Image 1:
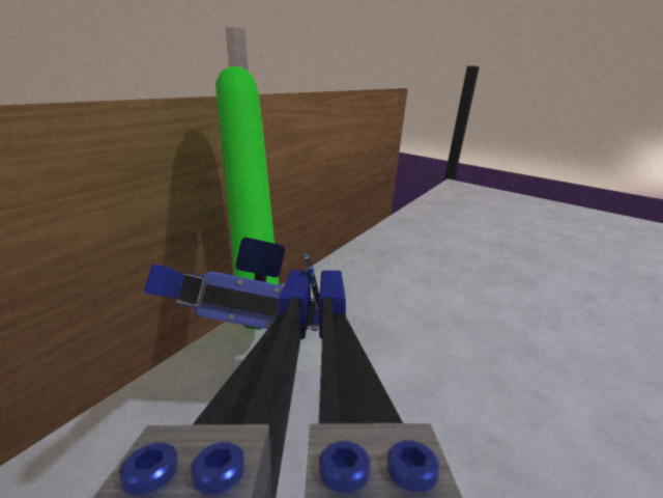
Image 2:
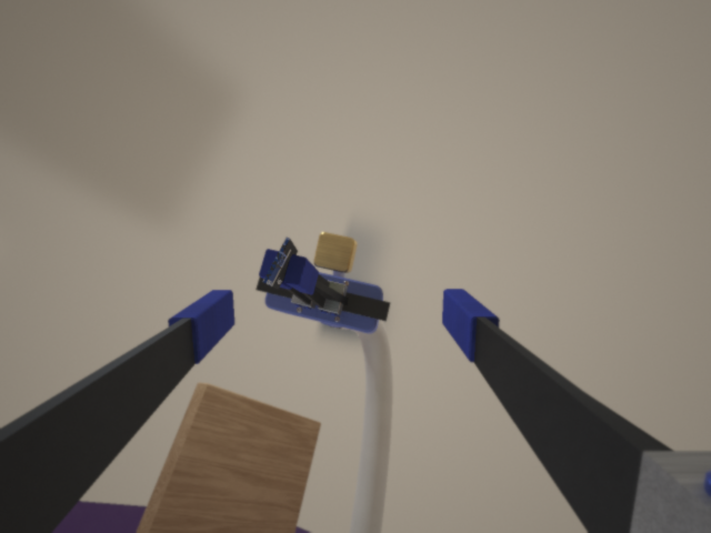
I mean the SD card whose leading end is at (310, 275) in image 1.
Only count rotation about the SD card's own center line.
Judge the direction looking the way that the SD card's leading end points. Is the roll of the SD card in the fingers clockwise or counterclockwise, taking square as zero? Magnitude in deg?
Counterclockwise, 12 degrees
